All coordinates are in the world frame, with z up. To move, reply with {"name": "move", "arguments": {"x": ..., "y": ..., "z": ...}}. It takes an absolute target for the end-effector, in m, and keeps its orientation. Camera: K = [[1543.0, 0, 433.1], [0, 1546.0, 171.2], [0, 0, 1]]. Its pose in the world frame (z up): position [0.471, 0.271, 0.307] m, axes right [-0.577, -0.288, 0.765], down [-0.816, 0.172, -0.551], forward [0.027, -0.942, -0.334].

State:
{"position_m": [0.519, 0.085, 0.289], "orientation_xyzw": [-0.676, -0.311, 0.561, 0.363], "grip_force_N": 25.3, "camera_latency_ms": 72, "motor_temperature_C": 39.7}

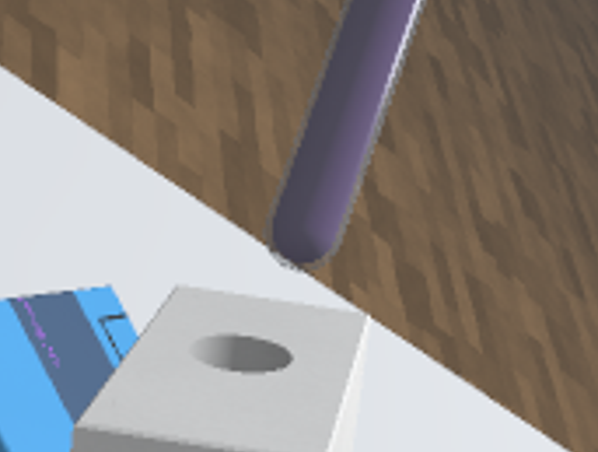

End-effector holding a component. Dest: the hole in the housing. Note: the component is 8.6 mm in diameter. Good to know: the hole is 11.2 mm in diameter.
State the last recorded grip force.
25.3 N
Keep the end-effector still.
{"name": "move", "arguments": {"x": 0.519, "y": 0.085, "z": 0.289}}
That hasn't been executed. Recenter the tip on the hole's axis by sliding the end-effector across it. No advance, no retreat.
{"name": "move", "arguments": {"x": 0.520, "y": 0.094, "z": 0.288}}
